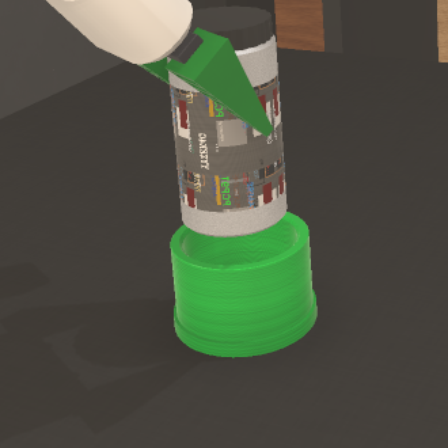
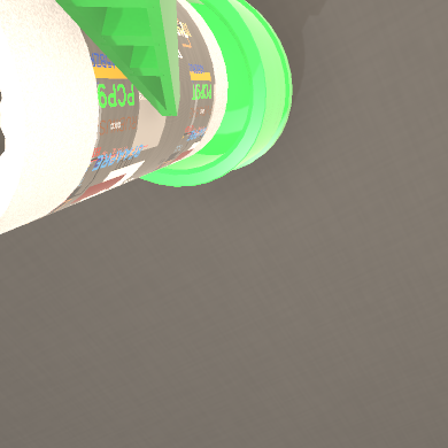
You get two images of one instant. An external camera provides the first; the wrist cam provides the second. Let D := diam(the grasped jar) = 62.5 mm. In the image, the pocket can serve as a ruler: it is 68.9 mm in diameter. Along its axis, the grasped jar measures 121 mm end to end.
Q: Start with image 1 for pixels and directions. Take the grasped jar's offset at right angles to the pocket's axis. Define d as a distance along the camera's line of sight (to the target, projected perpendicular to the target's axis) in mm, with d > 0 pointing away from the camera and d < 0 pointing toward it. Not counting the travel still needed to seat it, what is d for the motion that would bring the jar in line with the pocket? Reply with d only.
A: 1.3
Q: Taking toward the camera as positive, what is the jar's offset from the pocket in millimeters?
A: 1.3 mm
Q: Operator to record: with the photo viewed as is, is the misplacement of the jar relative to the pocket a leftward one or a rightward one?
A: Leftward
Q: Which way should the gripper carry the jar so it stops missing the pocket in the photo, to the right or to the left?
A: It should carry it to the right.
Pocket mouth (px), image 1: (239, 235)
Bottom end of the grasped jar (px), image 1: (234, 214)
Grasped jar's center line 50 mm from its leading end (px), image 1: (228, 135)
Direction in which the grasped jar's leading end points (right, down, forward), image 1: [0.05, 0.97, 0.23]
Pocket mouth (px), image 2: (162, 83)
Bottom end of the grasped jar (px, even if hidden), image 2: (144, 76)
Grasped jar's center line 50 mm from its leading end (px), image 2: (55, 73)
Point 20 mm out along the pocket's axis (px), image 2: (138, 83)
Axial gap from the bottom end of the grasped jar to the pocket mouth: 14.5 mm
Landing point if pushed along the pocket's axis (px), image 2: (161, 77)
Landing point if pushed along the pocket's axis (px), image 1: (236, 237)
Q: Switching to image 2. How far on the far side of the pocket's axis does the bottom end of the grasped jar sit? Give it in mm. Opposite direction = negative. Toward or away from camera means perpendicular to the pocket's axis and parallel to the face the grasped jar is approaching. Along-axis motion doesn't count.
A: 0.1
